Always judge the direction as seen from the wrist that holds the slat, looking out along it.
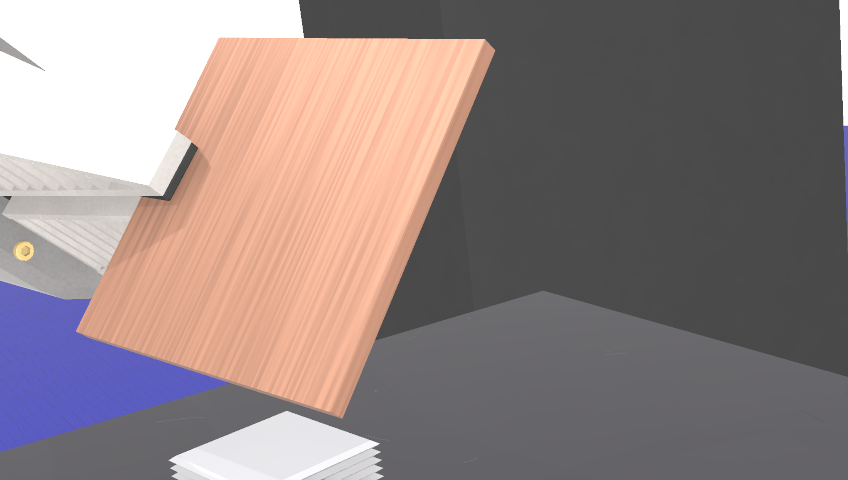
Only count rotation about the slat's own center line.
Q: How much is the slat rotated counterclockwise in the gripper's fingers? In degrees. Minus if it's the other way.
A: -3
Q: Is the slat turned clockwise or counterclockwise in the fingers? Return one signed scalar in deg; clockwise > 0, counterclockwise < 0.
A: 3
